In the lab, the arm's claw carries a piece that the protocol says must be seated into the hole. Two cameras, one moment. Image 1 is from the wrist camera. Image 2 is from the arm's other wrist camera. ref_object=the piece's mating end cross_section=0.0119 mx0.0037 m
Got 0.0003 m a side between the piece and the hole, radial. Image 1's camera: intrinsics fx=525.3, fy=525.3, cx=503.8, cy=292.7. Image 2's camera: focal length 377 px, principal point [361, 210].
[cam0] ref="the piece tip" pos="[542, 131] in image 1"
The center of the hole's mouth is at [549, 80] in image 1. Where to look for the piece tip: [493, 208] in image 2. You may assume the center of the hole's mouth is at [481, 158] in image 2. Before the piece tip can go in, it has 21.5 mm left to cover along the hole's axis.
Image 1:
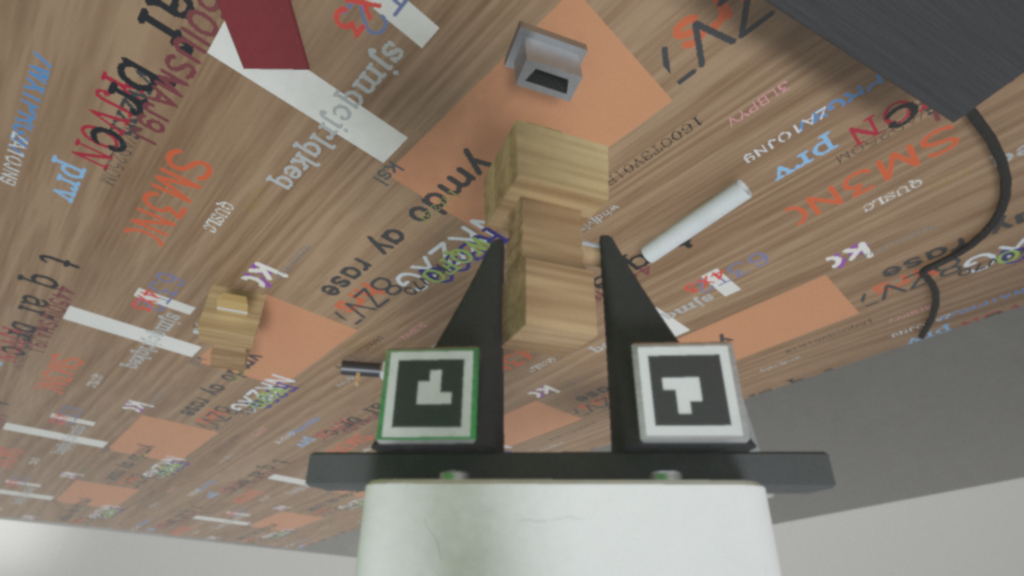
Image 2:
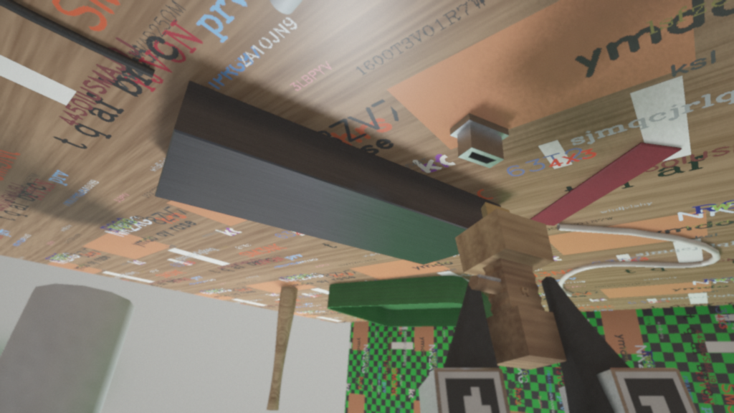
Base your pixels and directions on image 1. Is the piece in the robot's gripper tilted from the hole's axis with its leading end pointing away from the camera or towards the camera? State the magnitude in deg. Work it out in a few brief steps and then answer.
If it were straight, the piece would be seen about 38° from end-on
It's seen about 47° from end-on
Its tail end leans 47 - 38 = 9° away from the camera, so its leading end points towards the camera
=> Towards, 9°

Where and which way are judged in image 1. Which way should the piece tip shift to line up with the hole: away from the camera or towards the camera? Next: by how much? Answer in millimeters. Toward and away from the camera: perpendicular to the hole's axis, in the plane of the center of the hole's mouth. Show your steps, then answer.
Image 1: leading end at [542, 131], hole at [549, 80]
Image 2: leading end at [493, 208], hole at [481, 158]
Let g be the gap along the axis, d the offset away from image 1's camera, and s the offset to the right in image 1
s ≈ -3.5 mm
In image 1 it looks 11.0 mm out along the axis: 0.54 g + 0.84 d + 0.02 s = 11.0
In image 2 it looks 19.1 mm out along the axis: 0.86 g - 0.5 d - 0.12 s = 19.1
Solving: g = 21.4 mm, d = -0.6 mm
=> Away, 0.6 mm

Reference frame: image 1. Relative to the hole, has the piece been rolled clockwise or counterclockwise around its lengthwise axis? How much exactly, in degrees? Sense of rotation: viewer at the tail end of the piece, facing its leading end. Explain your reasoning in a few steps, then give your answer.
Across its leading end, its midline runs from [521, 125] to [562, 136]
Matched to the hole, that would run from [521, 125] to [562, 136]
So it's rolled about 0°
=> 0°

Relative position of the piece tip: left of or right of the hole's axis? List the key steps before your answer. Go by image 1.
Leading end at [542, 131], hole at [549, 80]
Gap along the axis ≈ 21.5 mm
Pushed straight in, it lands at [536, 80]
Its miss has a component of 13.0 px left
Scale that way ≈ 3.74 px/mm
Offset = 13.0 / 3.74 = 3.5 mm
=> Left

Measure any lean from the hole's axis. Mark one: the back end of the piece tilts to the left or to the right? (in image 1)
left

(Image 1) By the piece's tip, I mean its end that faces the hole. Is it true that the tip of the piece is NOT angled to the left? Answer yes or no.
yes
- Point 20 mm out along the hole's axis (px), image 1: [555, 127]
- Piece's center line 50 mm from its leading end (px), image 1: [546, 319]
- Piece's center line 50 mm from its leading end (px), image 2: [525, 345]
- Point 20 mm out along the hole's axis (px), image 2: [484, 203]
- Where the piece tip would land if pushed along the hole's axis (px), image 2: [489, 159]

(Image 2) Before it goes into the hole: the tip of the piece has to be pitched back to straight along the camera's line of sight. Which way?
Toward the lens
